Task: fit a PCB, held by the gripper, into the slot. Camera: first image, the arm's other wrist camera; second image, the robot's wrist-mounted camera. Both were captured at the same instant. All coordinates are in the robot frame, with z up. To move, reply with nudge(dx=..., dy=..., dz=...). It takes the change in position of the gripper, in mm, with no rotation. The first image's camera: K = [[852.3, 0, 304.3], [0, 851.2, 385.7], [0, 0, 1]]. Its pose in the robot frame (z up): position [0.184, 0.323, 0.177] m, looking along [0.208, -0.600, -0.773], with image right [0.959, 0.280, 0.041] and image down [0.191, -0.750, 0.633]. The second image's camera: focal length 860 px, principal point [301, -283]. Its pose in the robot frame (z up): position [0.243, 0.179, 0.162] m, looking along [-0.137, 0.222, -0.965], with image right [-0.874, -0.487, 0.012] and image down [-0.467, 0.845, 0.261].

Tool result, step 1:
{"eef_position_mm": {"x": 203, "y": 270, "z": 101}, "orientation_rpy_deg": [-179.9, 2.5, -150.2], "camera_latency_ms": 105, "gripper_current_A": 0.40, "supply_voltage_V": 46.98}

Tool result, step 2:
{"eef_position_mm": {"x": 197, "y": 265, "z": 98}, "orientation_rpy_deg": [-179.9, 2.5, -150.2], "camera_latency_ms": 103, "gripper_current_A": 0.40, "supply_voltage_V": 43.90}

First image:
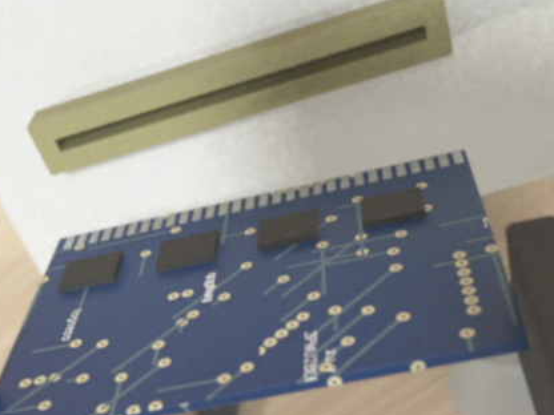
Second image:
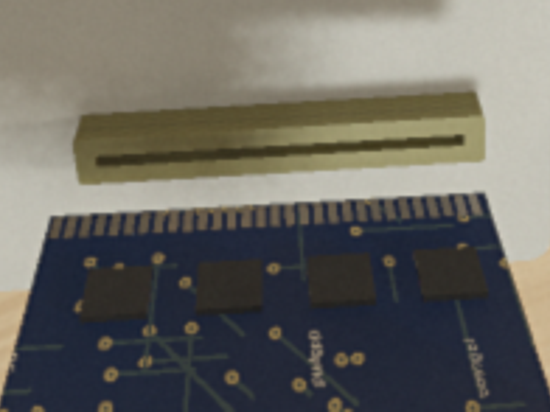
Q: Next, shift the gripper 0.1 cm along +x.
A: nudge(dx=1, dy=0, dz=0)

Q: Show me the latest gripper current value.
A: 0.40 A

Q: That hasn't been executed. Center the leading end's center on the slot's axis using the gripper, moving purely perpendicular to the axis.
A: nudge(dx=-5, dy=7, dz=0)
